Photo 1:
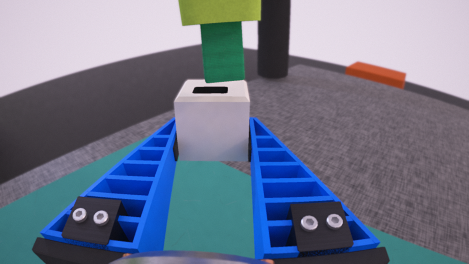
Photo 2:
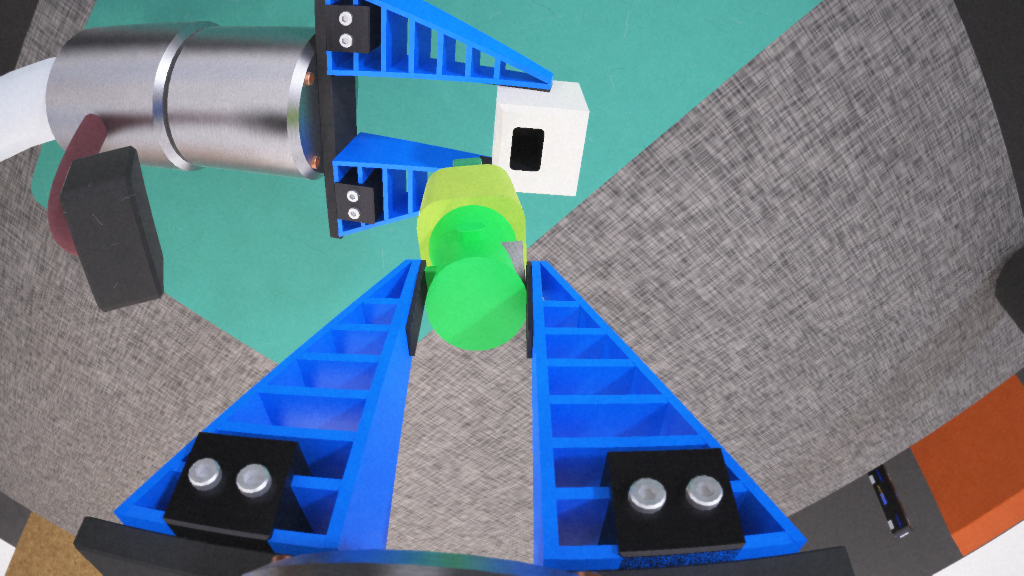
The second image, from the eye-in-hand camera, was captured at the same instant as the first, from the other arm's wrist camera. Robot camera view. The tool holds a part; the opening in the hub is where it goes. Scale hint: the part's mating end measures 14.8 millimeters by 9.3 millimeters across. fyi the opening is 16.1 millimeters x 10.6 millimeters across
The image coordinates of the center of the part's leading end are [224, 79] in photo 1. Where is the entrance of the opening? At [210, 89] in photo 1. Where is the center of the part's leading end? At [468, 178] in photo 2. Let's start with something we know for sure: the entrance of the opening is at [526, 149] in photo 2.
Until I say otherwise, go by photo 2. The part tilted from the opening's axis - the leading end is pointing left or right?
left
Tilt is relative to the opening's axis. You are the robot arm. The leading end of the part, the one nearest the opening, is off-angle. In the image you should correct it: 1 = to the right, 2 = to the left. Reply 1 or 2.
1
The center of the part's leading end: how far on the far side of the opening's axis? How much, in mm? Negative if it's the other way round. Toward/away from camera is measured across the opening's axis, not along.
5.5
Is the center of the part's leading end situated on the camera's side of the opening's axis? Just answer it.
no
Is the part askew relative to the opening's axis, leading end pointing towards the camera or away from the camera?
away
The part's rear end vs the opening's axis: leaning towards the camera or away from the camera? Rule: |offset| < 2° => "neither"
towards
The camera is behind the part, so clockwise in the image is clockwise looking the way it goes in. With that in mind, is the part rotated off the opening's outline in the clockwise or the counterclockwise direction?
It's rotated off in the counterclockwise direction.
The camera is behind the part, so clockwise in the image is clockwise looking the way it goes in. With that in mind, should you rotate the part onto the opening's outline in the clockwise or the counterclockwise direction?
Rotate it in the clockwise direction.
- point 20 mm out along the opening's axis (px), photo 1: [209, 46]
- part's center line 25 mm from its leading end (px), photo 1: [219, 13]
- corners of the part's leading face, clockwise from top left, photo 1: [205, 78], [240, 75], [244, 80], [206, 83]
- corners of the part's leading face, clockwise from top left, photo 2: [453, 159], [480, 157], [483, 196], [456, 198]
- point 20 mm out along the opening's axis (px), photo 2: [529, 177]
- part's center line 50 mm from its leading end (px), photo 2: [474, 259]
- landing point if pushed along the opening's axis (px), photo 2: [469, 164]
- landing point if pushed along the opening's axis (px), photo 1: [224, 104]
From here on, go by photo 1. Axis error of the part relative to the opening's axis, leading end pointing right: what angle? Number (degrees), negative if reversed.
4
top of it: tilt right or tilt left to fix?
right
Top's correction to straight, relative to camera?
4° toward the camera.
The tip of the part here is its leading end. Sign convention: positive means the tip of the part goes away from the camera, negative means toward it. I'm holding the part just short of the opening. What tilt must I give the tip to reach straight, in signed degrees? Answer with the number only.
4
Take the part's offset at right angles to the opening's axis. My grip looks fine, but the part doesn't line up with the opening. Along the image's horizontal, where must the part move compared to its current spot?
To the left of it.
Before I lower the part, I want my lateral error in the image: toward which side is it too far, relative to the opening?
The right.
